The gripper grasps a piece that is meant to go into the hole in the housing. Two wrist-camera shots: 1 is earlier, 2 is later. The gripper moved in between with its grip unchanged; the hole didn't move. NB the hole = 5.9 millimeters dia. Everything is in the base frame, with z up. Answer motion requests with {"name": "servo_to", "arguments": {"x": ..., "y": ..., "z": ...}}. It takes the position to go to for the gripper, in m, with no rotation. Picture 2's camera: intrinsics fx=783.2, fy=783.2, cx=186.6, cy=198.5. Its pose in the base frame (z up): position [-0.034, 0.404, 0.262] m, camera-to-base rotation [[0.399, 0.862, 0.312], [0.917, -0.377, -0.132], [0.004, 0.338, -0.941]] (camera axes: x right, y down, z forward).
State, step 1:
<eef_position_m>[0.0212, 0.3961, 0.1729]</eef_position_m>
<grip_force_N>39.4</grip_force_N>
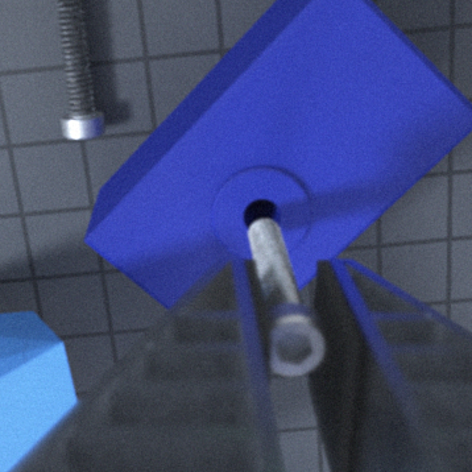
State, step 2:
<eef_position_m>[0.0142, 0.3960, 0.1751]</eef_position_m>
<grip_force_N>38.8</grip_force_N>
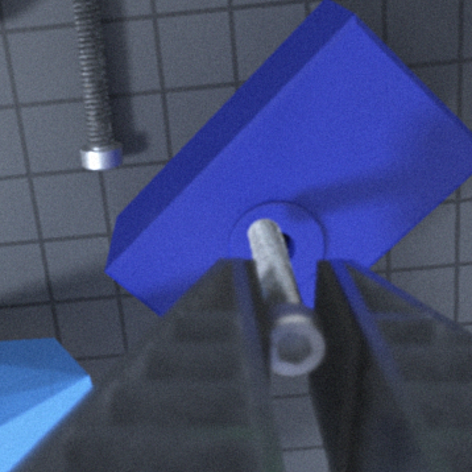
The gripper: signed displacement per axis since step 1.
[-0.0070, -0.0001, 0.0022]
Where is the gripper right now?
[0.0142, 0.3960, 0.1751]
